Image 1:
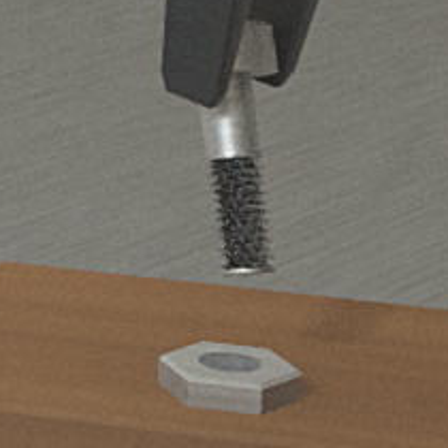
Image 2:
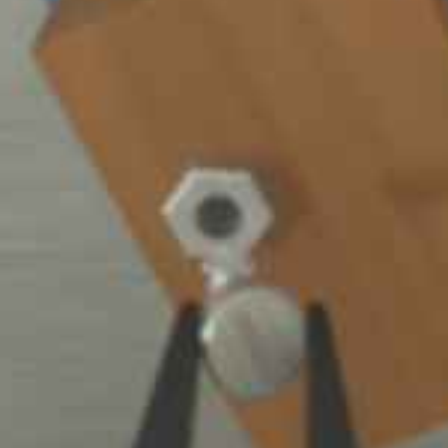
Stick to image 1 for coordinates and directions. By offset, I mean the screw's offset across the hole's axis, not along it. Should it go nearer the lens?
Yes
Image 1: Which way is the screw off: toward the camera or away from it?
Away from the camera, 1.0 mm.
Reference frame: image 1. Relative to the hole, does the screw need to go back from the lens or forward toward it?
Forward toward the lens, 1.0 mm.
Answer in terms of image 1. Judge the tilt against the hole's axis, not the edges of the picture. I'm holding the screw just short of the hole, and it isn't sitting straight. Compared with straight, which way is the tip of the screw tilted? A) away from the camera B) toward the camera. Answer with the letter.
B
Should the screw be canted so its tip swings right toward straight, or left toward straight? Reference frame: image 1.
Left
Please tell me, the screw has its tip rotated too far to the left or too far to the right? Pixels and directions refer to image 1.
Too far to the right.
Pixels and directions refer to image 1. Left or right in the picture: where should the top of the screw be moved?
Right
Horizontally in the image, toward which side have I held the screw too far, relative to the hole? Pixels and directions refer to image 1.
The right.
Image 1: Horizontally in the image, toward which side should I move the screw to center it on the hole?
The left.
